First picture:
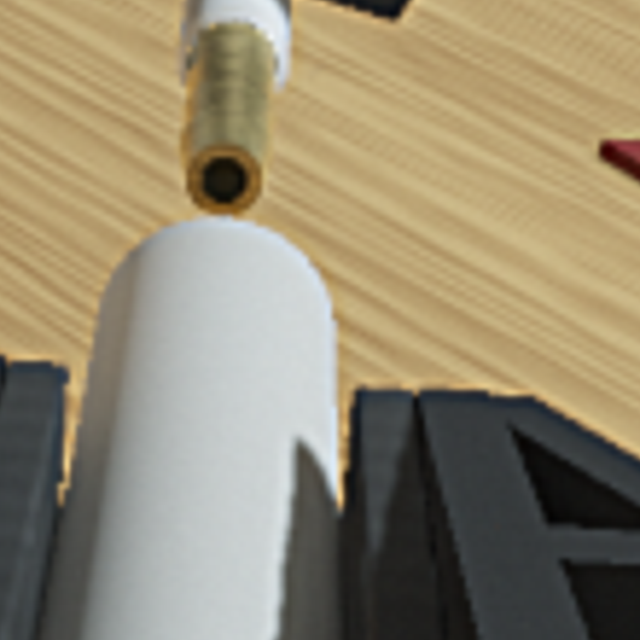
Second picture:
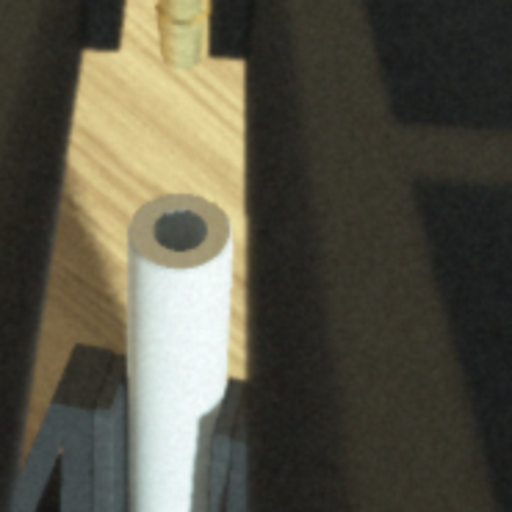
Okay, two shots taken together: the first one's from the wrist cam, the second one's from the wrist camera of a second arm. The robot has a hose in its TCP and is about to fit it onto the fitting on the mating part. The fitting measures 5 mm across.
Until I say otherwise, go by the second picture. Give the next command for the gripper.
It's lined up and straight, so guide it straight on.
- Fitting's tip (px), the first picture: (224, 179)
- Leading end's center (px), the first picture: (215, 329)
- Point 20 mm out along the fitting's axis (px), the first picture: (214, 307)
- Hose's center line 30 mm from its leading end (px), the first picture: (194, 609)
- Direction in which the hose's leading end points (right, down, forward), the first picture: [0.00, -0.38, 0.93]
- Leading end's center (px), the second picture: (180, 230)
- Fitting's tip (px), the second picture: (182, 55)
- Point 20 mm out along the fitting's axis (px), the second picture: (179, 211)
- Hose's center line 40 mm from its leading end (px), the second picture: (174, 479)
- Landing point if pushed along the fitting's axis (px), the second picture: (184, 54)
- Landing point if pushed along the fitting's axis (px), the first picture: (225, 181)
